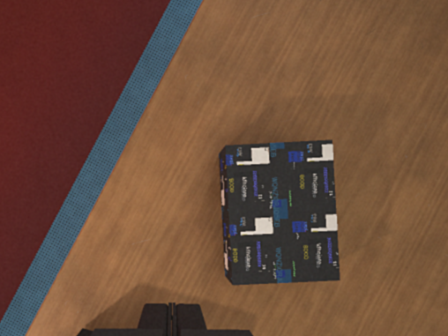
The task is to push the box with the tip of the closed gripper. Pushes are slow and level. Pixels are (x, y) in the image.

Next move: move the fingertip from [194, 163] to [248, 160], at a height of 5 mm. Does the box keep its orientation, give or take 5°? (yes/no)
no
